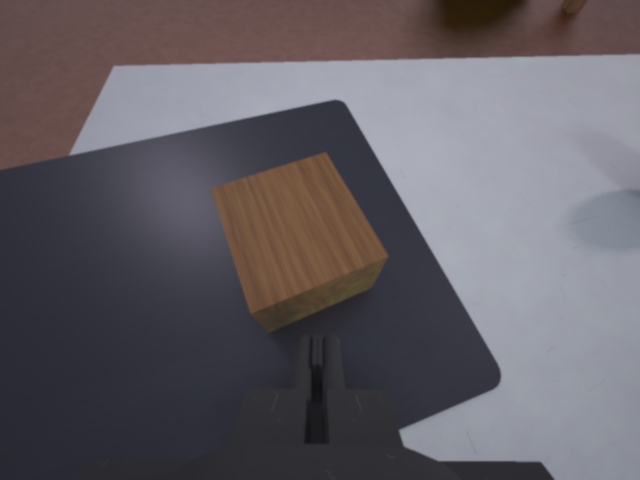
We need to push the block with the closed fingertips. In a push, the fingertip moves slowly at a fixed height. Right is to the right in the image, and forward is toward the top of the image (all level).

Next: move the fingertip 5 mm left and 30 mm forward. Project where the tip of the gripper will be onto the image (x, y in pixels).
[306, 282]

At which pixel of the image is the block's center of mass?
[297, 241]

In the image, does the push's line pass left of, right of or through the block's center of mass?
Through it

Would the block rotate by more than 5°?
No.

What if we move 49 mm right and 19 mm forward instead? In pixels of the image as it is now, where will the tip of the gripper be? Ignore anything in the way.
[425, 305]
